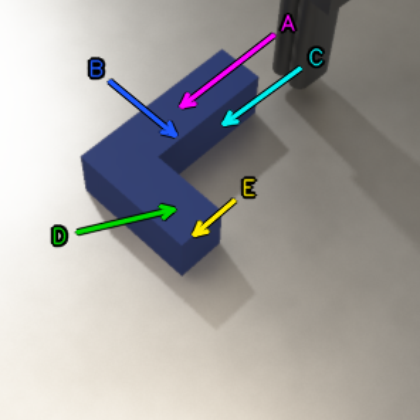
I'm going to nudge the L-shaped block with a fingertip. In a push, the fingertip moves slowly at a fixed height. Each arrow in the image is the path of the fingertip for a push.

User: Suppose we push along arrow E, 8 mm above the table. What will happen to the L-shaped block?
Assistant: It slides, and turns clockwise by about 20° (seen from above).
